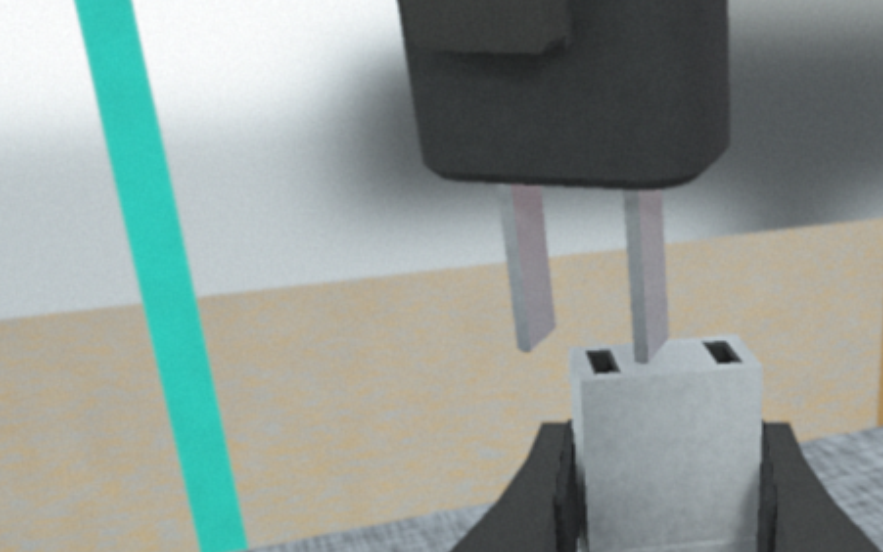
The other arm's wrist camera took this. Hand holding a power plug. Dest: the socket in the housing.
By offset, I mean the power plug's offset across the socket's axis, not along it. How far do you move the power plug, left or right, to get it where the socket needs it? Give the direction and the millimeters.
7.1 mm right
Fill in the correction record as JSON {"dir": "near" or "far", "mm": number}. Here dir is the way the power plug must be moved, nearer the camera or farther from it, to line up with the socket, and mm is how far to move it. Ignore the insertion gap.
{"dir": "far", "mm": 1.2}
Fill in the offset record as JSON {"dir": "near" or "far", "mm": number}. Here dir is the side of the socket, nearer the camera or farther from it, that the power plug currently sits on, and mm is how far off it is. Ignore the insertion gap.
{"dir": "near", "mm": 1.2}
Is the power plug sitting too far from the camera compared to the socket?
No
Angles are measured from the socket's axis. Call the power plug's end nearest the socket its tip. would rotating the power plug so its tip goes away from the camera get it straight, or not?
no
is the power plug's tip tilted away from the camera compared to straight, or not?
yes
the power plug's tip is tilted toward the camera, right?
no
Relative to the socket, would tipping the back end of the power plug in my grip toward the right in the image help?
Yes
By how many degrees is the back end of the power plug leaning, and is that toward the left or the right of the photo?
2°, toward the left.
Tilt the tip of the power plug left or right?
Left
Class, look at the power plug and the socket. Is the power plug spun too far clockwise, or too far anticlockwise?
clockwise
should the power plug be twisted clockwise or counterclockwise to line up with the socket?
counterclockwise
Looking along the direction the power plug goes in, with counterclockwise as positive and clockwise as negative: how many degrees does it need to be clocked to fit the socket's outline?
30°
